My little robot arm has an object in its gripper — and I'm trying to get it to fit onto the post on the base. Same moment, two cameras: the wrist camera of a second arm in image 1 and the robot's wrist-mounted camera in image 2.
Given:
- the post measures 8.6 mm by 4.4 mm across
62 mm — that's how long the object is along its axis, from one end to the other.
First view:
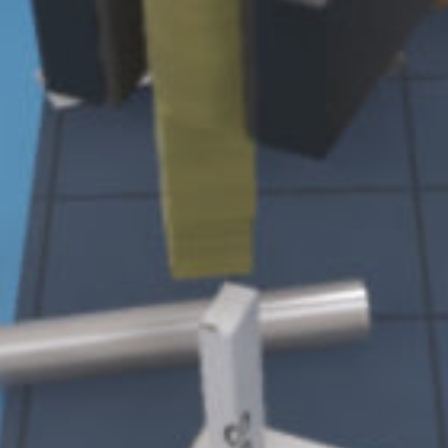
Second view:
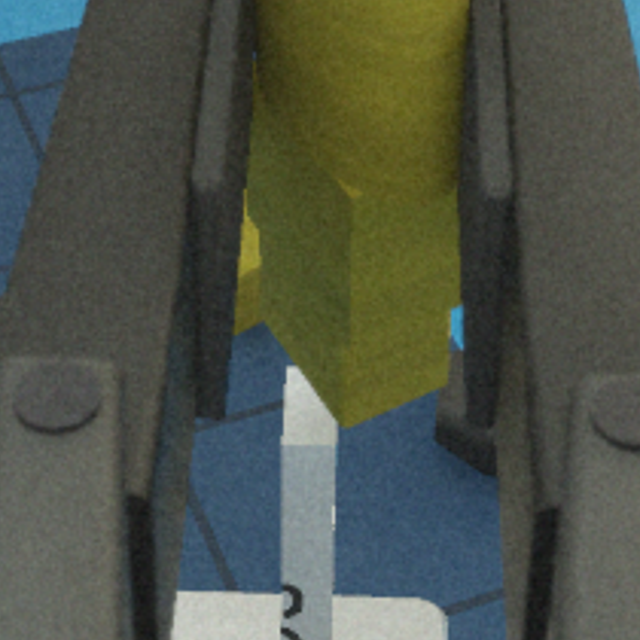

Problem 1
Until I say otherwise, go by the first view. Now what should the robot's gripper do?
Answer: Twist the object 31° clockwise, as seen from its rear end. Move the object 2.1 mm right and 3.4 mm toward the camera. Then guide it straight on.

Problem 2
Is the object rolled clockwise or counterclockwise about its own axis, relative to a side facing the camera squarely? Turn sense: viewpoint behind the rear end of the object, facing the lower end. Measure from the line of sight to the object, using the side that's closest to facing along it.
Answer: counterclockwise

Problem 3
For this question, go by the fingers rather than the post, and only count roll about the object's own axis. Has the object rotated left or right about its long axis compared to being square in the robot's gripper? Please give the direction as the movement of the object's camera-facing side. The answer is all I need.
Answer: right
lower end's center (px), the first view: (206, 240)
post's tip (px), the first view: (228, 308)
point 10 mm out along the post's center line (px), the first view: (224, 250)
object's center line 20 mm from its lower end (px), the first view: (201, 107)
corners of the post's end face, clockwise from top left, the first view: (226, 282), (257, 290), (230, 335), (198, 326)
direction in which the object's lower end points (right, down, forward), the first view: [-0.02, 0.70, 0.71]
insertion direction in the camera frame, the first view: [0.01, 0.68, 0.73]
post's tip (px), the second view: (310, 405)
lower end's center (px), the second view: (353, 349)
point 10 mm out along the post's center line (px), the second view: (312, 317)
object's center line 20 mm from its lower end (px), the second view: (354, 164)
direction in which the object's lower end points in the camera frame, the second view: [0.00, 0.83, 0.56]
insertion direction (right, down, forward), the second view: [-0.02, 0.85, 0.53]
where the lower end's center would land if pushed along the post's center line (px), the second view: (350, 426)
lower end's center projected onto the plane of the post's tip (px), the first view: (210, 290)

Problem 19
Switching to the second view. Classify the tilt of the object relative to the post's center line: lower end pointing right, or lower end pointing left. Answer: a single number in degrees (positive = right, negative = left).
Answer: 1

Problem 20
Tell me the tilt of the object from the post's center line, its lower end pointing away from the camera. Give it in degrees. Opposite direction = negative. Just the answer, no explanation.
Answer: 2

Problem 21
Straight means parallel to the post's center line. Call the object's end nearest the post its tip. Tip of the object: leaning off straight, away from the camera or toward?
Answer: Away

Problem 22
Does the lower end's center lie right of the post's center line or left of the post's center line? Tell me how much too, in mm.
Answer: 3.4 mm right

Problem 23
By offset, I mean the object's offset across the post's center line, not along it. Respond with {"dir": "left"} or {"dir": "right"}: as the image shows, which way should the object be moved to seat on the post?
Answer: {"dir": "left"}
